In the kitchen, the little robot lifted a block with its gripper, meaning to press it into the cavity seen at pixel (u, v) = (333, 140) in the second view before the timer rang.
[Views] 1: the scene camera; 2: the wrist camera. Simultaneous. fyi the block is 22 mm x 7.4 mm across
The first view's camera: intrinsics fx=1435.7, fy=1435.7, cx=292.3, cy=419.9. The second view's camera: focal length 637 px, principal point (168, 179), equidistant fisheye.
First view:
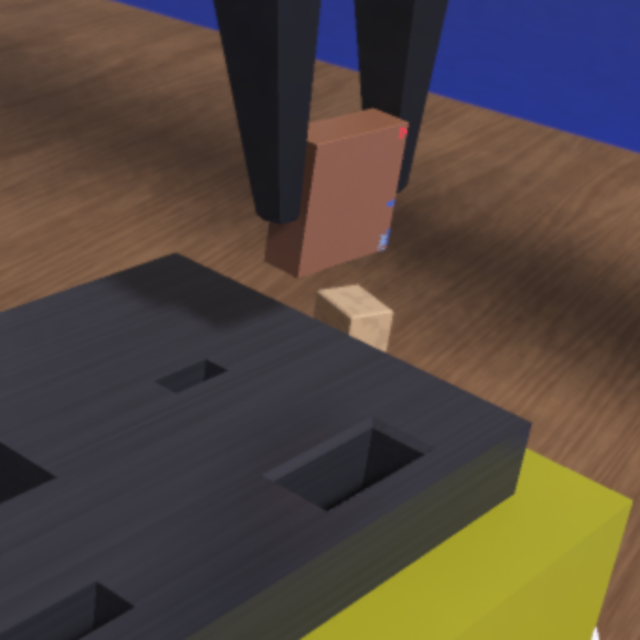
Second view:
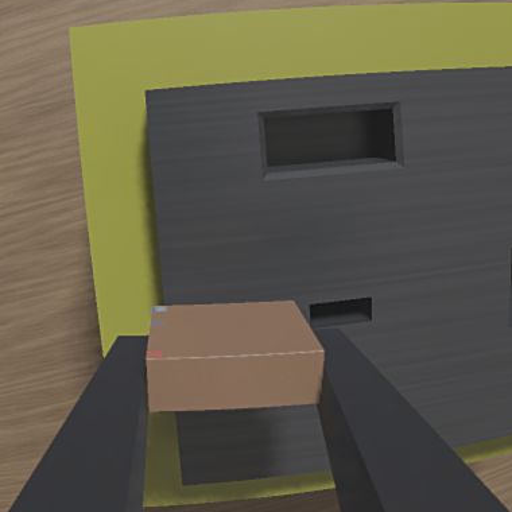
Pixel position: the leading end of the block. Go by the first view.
(326, 255)
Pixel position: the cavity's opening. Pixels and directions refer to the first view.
(351, 461)
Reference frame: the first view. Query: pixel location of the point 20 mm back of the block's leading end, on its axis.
(344, 138)
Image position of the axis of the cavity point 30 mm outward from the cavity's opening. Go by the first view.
(384, 278)
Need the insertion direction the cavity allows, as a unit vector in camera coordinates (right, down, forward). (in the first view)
[-0.13, 0.86, 0.50]
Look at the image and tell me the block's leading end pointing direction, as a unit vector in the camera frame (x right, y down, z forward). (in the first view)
[-0.13, 0.86, 0.50]
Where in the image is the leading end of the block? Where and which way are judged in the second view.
(223, 325)
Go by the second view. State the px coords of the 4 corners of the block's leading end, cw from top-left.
(152, 305), (293, 300), (292, 344), (154, 349)
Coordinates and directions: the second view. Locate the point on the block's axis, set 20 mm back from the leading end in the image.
(234, 376)
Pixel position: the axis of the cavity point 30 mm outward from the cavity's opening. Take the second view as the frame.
(387, 150)
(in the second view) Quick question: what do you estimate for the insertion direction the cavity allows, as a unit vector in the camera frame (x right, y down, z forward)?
[0.01, -0.11, 0.99]
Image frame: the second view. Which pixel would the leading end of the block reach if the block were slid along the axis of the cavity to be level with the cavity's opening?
(216, 294)
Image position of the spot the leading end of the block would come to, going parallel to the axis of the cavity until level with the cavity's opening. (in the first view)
(311, 349)
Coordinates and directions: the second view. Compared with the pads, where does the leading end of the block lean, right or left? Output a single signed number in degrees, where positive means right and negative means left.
-1
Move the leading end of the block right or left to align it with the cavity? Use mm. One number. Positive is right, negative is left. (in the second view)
20.8
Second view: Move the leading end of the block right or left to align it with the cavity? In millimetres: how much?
right, 20.8 mm
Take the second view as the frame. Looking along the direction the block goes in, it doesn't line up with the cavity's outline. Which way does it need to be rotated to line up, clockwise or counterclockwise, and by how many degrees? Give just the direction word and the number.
counterclockwise 3
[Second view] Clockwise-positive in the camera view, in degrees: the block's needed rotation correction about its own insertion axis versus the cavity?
-3°
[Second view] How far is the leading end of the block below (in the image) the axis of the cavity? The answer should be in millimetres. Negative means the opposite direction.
28.3
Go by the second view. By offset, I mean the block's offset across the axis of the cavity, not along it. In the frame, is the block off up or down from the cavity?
down
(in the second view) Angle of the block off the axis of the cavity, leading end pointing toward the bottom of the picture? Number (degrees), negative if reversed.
0
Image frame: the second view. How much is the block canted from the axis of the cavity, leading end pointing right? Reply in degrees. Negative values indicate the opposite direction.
0
